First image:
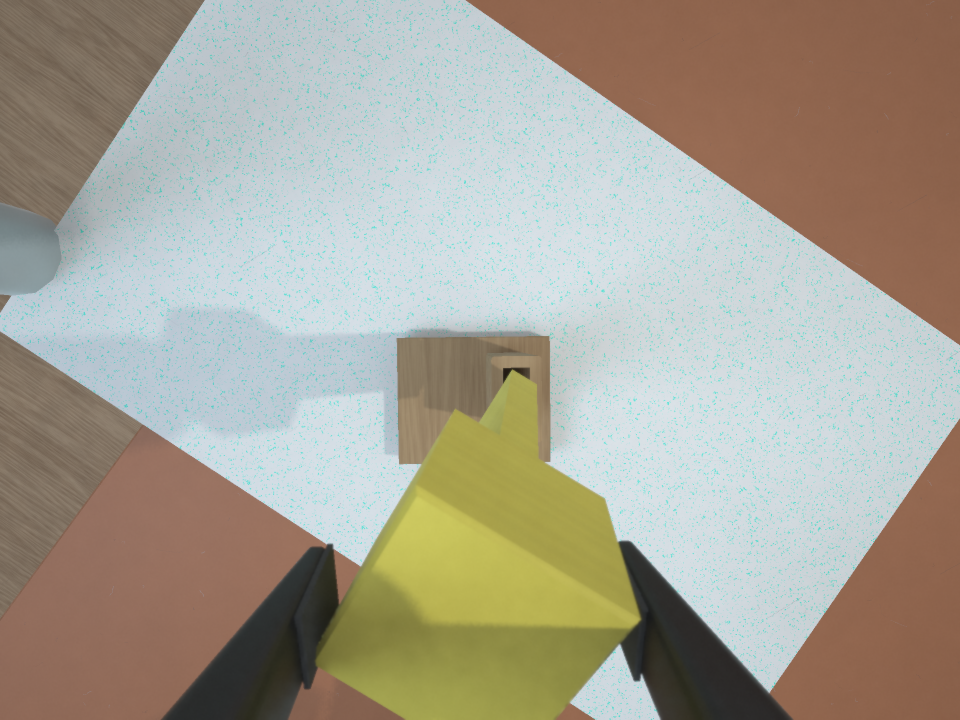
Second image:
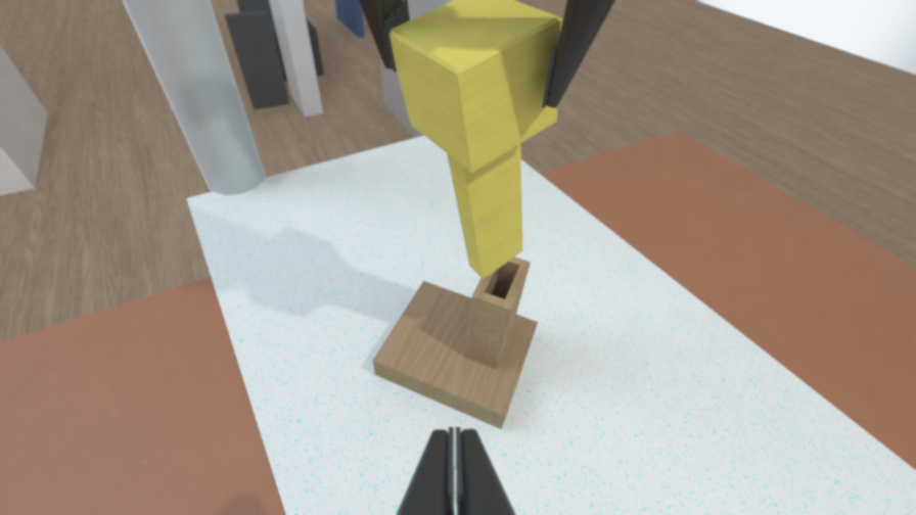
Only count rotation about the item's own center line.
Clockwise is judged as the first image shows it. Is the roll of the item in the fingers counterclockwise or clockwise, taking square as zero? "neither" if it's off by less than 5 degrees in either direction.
clockwise

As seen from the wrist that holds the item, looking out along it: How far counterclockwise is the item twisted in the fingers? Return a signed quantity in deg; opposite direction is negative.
-30.7

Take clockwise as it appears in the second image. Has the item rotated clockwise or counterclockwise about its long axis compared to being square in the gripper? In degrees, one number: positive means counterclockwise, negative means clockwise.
-30.7

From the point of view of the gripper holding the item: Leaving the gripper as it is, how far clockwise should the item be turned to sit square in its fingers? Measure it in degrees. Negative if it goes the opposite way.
-30.7
